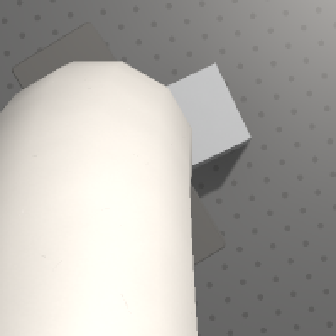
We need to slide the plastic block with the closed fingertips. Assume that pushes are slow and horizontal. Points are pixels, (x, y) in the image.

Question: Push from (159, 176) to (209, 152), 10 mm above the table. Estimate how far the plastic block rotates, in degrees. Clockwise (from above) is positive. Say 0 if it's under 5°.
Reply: -16
